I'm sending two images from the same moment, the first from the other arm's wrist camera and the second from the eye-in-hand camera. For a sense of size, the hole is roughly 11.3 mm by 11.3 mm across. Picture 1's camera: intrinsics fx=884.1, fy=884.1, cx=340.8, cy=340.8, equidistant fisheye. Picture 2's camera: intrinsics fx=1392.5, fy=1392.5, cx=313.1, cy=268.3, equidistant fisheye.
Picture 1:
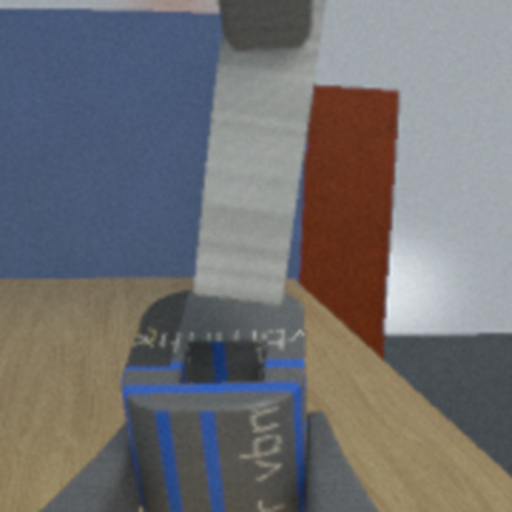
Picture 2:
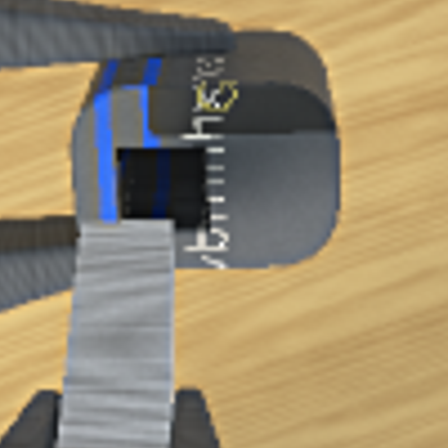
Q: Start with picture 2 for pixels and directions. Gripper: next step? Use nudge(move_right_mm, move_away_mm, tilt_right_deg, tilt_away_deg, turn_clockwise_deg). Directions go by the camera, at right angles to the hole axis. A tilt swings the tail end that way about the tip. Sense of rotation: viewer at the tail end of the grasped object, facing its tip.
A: nudge(2.7, -4.1, -4, -9, -1)
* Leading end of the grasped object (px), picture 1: (240, 284)
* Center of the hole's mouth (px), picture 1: (223, 359)
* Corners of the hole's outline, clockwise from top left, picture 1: (187, 339), (266, 337), (263, 380), (178, 382)
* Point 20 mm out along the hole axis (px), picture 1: (213, 223)
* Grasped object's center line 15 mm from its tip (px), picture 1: (254, 171)
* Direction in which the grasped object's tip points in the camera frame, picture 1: [-0.15, 0.88, 0.46]
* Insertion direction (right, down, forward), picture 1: [0.01, 0.86, 0.50]
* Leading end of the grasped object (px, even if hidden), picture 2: (129, 256)
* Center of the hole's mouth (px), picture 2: (163, 191)
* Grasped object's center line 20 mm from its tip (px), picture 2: (123, 357)
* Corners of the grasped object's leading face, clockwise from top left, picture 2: (86, 223), (168, 221), (170, 289), (91, 291)
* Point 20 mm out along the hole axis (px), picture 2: (153, 252)
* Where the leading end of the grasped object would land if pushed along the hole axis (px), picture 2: (137, 216)
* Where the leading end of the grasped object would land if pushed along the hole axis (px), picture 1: (247, 372)
